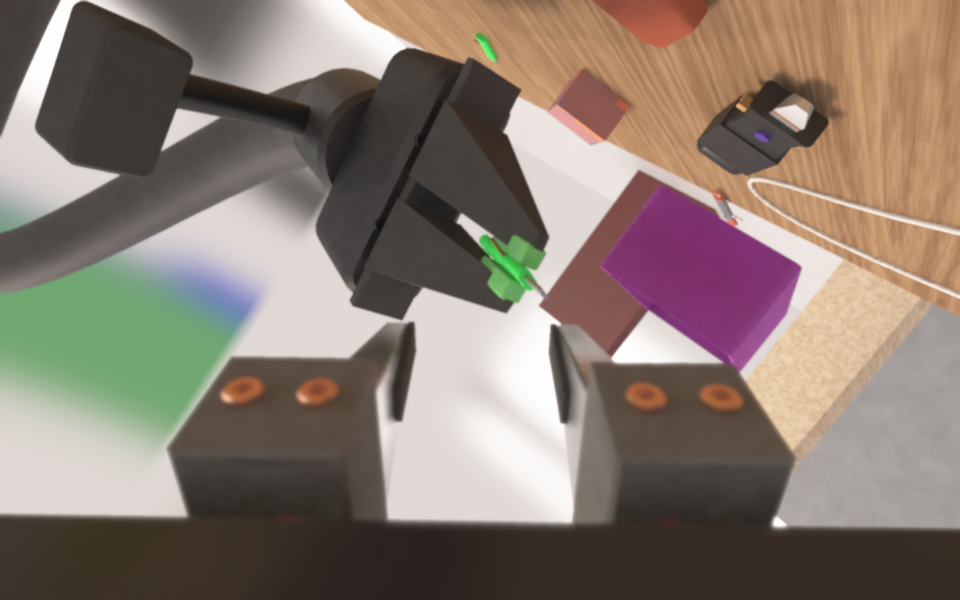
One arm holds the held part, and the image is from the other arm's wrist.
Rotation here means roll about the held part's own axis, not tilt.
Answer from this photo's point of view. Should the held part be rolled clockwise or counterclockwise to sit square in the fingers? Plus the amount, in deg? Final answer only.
counterclockwise, 26°
